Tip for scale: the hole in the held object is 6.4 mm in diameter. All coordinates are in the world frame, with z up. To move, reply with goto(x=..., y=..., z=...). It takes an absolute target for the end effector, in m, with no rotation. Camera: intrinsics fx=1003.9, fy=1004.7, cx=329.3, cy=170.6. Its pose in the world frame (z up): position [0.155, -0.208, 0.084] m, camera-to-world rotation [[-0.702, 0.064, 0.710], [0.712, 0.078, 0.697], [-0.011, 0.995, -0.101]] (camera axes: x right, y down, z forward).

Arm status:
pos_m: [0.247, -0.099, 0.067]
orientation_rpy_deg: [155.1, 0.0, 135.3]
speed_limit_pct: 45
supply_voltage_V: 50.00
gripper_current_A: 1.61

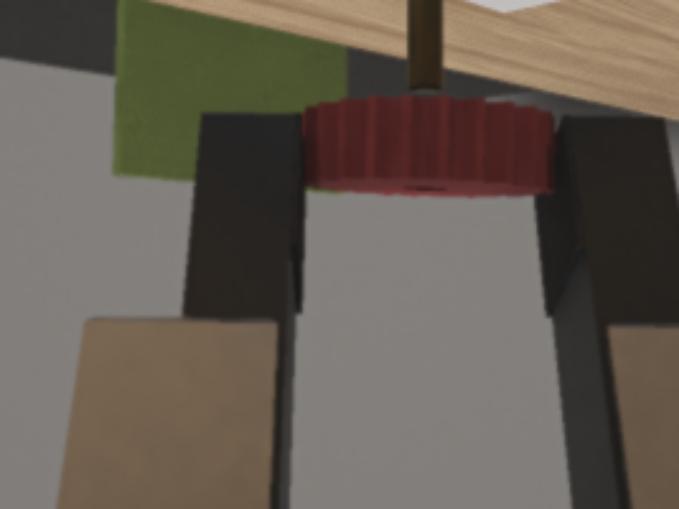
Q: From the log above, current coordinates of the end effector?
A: [0.247, -0.099, 0.067]
